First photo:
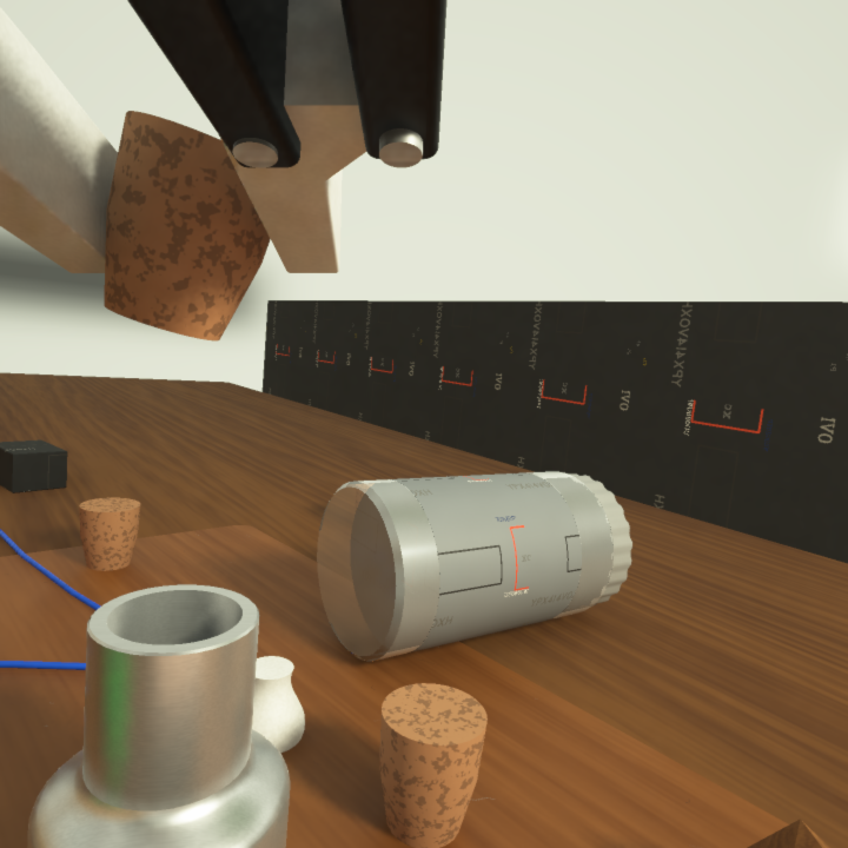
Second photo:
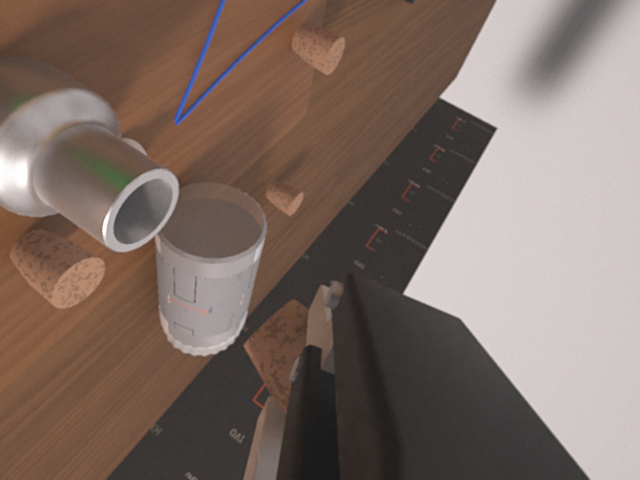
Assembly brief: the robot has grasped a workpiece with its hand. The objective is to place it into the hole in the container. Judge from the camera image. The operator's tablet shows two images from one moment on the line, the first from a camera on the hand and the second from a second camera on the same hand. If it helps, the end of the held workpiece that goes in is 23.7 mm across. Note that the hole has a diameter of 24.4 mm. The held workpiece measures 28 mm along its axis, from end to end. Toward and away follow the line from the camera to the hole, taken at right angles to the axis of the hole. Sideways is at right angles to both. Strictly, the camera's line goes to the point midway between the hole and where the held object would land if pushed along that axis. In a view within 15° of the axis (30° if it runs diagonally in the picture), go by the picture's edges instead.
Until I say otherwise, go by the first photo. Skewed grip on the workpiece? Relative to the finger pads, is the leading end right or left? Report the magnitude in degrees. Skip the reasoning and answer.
left, 19°

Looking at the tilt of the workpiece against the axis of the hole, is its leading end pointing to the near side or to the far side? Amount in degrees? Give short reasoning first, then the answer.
If it were straight, the workpiece would be seen about 90° from end-on
It's seen about 83° from end-on
Its tail end leans 90 - 83 = 7° to the near side, so its leading end points to the far side
Answer: far side, 7°

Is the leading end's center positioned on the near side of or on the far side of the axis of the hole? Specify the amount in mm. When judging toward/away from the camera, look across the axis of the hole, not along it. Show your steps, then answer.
The first photo: leading end at (164, 322), hole at (177, 614)
The second photo: leading end at (269, 322), hole at (144, 211)
Let g be the gap along the axis, d the offset away from the first photo's camera, and s the offset to the right in the first photo
s ≈ -4.3 mm
In the first photo it looks 45.6 mm out along the axis: 0.91 g + 0.41 d + 0.01 s = 45.6
In the second photo it looks 5.6 mm across the axis (down is positive): -0.71 d + 0.71 s = 5.6
Solving: g = 55.6 mm, d = -12.2 mm
Answer: near side, 12.2 mm

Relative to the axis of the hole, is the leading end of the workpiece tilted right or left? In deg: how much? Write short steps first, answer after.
Leading end at (164, 322)
20 mm back along its center line: (198, 201)
If it were straight, that would be at (169, 195)
The difference has a component of 29.1 px right
At about 6.86 px/mm, that's 29.1 / 6.86 = 4.2 mm
Its tail end leans asin(4.2 / 20) = 12° that way, so its leading end points left
Answer: left, 12°
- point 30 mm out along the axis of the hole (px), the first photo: (184, 462)
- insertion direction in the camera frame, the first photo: [-0.09, 0.99, 0.12]
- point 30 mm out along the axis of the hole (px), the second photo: (218, 262)
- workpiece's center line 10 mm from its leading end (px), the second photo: (295, 350)
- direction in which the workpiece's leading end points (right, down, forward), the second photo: [-0.68, -0.71, 0.14]
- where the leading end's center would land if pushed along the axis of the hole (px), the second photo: (114, 214)
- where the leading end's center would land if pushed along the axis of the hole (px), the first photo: (150, 646)

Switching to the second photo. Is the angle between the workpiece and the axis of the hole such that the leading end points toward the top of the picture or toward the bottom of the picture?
up
